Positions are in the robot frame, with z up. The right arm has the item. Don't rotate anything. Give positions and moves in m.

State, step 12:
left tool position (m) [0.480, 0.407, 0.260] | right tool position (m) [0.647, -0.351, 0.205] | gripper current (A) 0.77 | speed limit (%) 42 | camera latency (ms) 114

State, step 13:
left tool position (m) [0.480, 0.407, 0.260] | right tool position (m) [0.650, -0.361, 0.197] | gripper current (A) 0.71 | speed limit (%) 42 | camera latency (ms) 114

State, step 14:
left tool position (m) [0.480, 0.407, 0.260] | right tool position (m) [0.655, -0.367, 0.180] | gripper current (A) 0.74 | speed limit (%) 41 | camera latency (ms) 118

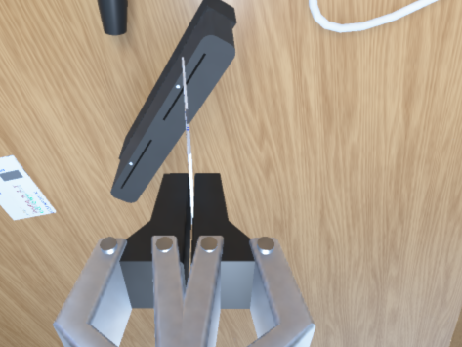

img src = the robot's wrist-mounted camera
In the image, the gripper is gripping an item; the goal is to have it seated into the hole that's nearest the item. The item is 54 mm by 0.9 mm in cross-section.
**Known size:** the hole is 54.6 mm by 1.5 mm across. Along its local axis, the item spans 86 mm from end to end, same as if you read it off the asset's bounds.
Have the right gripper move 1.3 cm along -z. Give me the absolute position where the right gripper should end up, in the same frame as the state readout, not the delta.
[0.655, -0.367, 0.167]
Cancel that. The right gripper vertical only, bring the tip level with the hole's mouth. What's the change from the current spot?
[0.000, 0.000, -0.032]
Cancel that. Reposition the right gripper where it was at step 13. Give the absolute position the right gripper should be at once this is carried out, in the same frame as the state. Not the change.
[0.650, -0.361, 0.197]
